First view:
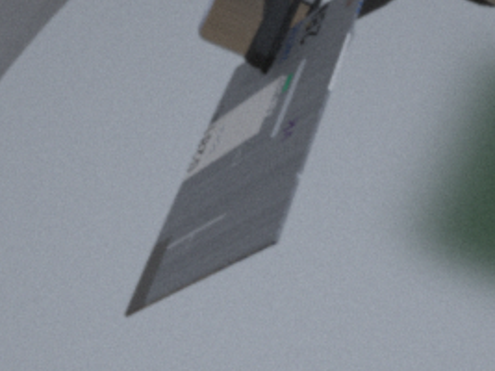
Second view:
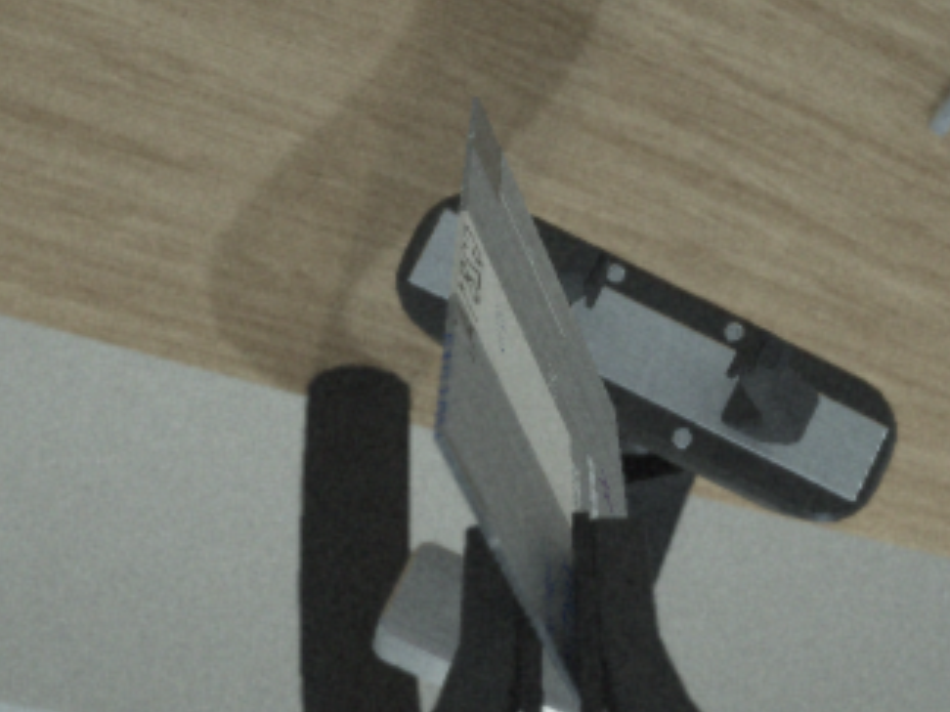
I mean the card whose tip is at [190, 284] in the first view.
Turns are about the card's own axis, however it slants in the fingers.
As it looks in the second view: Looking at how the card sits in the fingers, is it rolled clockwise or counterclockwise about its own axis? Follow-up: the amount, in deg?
19.6 deg counterclockwise

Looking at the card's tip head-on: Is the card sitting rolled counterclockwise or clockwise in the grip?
Clockwise

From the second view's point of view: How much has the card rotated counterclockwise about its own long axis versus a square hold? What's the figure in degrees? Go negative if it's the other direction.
19.6

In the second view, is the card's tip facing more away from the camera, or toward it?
Away

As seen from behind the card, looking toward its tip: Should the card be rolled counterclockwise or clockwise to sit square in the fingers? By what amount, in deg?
19.6 deg clockwise
